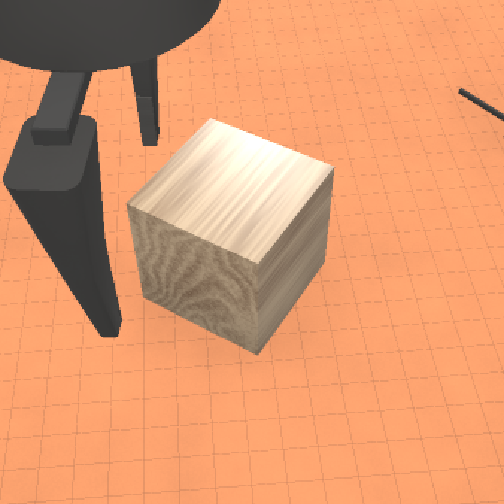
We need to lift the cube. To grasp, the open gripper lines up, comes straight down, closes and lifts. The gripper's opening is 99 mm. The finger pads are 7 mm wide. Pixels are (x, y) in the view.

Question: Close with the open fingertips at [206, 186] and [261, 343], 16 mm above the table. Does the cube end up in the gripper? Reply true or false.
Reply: true
